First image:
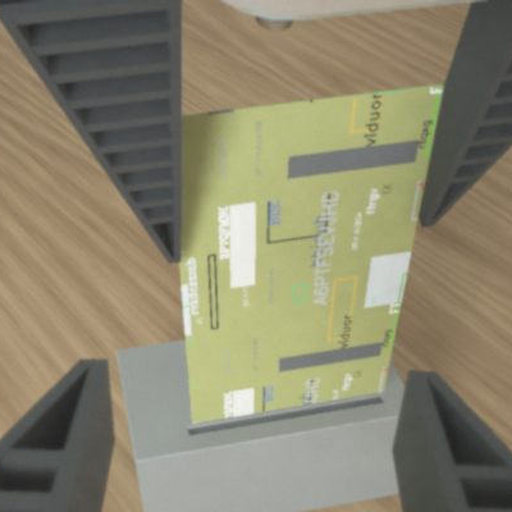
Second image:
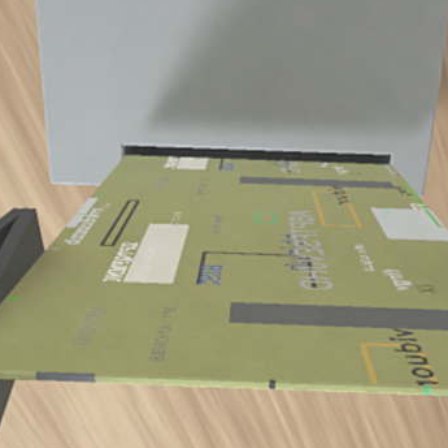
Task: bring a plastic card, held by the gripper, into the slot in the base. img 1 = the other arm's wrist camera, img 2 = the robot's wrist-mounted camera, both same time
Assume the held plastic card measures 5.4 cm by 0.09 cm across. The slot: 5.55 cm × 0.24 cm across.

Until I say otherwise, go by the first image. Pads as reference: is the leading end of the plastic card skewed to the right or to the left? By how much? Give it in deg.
0 deg
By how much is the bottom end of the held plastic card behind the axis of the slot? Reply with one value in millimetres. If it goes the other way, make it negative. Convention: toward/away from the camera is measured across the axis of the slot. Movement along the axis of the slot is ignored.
-0.4
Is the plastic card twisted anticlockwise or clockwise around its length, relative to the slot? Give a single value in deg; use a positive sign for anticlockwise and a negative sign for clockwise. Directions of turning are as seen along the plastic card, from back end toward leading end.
0
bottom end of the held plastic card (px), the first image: [289, 406]
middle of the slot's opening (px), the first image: [287, 414]
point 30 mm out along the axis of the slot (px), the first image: [292, 333]
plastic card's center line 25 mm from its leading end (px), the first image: [293, 338]
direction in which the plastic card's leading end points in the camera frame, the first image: [0.01, 0.62, 0.78]
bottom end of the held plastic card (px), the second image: [258, 162]
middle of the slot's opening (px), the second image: [257, 156]
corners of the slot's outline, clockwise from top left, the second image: [123, 145], [391, 155], [390, 166], [123, 157]
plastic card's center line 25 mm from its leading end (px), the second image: [259, 194]
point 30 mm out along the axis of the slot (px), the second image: [258, 194]
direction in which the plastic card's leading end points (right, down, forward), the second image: [0.02, -0.40, 0.92]
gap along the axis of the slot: 3.6 mm
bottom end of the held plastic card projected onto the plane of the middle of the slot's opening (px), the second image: [258, 158]
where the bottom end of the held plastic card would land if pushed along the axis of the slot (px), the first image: [288, 415]
